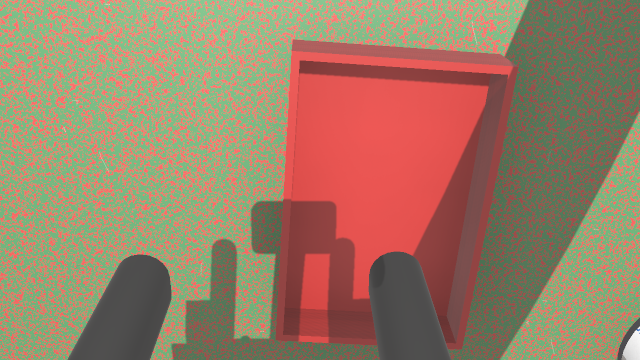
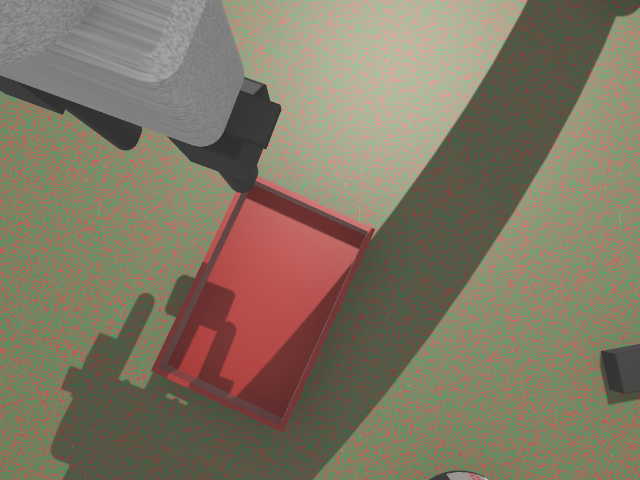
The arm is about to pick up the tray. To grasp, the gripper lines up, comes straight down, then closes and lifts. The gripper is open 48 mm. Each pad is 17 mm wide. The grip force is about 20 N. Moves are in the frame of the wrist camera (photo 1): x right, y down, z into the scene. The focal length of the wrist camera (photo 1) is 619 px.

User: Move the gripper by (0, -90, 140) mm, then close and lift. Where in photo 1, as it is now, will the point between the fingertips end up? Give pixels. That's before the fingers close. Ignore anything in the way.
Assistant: (293, 42)

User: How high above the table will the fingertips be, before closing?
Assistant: 17 mm

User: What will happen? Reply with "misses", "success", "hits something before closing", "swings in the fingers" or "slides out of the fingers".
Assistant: hits something before closing

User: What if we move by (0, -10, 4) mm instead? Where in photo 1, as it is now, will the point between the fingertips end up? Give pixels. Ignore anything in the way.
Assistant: (271, 236)

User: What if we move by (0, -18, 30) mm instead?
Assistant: (278, 201)

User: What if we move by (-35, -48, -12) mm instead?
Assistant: (110, 76)

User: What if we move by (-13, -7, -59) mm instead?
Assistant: (150, 297)

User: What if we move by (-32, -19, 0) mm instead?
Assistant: (137, 204)

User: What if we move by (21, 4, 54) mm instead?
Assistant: (347, 267)

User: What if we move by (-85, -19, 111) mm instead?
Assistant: (90, 192)
